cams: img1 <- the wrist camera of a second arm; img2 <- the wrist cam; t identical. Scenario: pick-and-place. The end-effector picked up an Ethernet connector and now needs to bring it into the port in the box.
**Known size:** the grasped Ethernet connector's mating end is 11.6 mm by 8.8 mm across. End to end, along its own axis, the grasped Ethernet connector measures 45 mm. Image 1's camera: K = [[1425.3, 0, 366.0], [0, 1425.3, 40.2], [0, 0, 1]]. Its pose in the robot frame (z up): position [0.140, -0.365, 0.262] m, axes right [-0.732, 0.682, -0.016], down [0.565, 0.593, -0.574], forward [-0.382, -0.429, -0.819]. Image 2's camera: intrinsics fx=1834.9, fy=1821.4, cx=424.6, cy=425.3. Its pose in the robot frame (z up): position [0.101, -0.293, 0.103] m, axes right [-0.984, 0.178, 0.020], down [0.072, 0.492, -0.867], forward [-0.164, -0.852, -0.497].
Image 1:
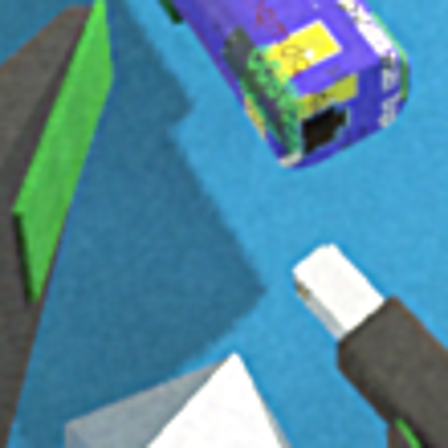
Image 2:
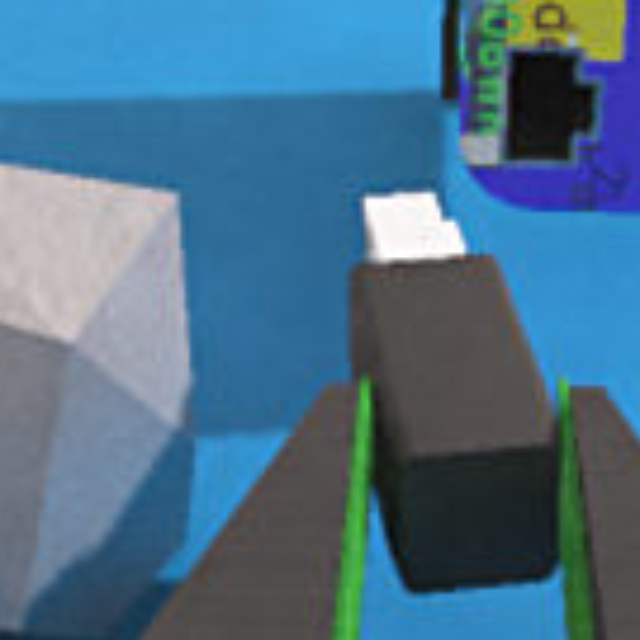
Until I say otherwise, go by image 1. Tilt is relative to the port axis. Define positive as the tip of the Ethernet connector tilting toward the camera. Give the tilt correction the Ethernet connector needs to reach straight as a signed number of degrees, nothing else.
-8

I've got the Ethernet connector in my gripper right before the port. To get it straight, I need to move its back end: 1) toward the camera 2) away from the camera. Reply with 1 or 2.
1

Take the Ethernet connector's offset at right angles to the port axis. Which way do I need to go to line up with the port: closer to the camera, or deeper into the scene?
Closer to the camera.

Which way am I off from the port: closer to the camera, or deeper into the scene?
Deeper into the scene.

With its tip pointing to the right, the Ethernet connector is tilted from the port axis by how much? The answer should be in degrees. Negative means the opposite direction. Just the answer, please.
-9

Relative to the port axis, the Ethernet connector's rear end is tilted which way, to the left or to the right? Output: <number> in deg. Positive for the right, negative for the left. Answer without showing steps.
9
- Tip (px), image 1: [308, 269]
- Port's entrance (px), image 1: [319, 130]
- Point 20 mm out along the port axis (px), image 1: [375, 211]
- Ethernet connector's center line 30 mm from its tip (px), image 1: [421, 392]
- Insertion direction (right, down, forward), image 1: [-0.52, -0.69, 0.50]
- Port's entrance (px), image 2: [540, 107]
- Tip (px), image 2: [399, 246]
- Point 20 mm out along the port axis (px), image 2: [547, 177]
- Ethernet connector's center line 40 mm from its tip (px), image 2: [470, 485]
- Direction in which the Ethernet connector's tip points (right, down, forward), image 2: [-0.16, -0.57, 0.80]
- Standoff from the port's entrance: 20.1 mm
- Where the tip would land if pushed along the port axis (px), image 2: [405, 171]
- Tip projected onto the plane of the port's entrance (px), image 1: [254, 186]

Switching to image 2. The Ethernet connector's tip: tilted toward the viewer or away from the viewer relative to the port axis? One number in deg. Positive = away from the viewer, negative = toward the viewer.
-6
